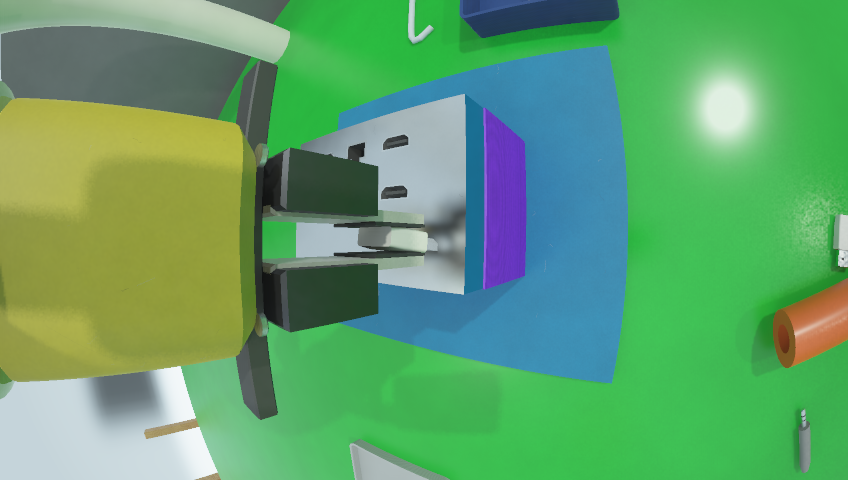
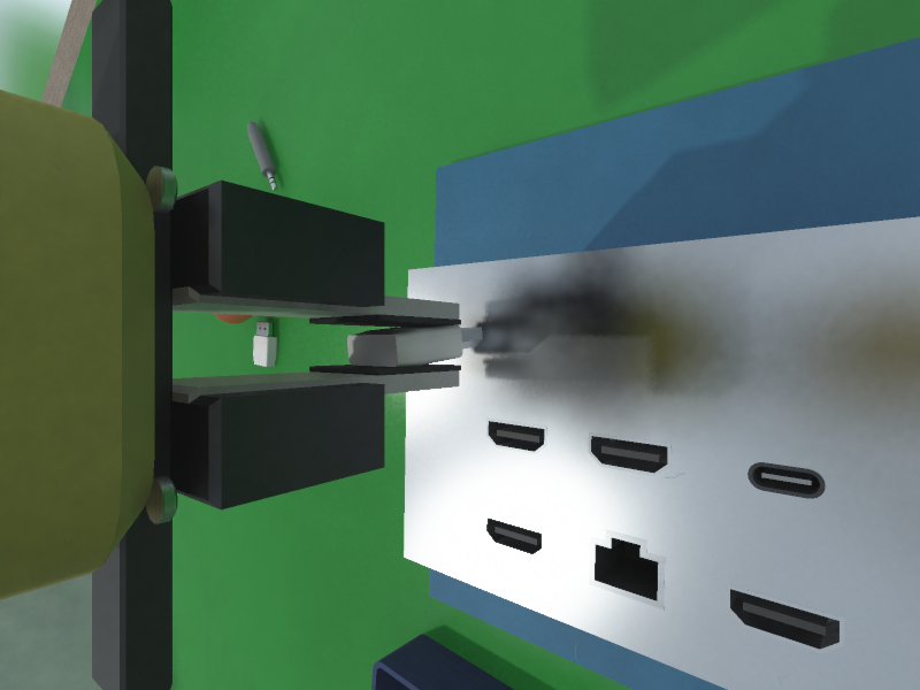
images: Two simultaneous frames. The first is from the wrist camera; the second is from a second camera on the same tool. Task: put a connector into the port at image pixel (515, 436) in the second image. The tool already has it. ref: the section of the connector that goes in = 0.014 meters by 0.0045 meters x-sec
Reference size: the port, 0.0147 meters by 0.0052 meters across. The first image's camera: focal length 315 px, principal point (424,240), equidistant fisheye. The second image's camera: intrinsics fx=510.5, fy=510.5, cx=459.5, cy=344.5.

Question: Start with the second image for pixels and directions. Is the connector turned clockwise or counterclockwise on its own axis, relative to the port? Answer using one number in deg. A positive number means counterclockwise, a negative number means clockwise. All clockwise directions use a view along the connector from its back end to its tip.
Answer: 1

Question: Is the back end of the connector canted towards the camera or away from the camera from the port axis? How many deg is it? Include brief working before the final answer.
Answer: Tip at (459,337)
20 mm back along its center line: (398,346)
If it were straight, that would be at (398,335)
The difference has a component of 1.6 px away from the camera
At about 3.35 px/mm, that's 1.6 / 3.35 = 0.5 mm
Its back end leans asin(0.5 / 20) = 1° that way, so its tip points towards the camera
Final answer: Away, 1°

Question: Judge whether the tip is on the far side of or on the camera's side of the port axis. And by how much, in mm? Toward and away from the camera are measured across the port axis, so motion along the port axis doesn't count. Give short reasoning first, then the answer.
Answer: The second image: tip at (459,337), port at (515,436)
The first image: tip at (422,244), port at (393,192)
Let g be the gap along the axis, d the offset away from the second image's camera, and s the offset downward in the second image
s ≈ -23.8 mm
In the second image it looks 6.8 mm out along the axis: 0.57 g + 0.81 d + 0.15 s = 6.8
In the first image it looks -14.6 mm out along the axis: 0.67 g - 0.7 d + 0.26 s = -14.6
Solving: g = 0.5 mm, d = 12.5 mm
Final answer: Far side, 12.5 mm
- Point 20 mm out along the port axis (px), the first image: (359,186)
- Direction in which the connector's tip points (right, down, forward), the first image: [0.57, 0.11, 0.81]
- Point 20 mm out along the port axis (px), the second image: (456,450)
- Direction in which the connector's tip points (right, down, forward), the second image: [0.64, -0.11, 0.76]
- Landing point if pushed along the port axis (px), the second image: (461,337)
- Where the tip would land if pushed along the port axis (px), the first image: (423,244)
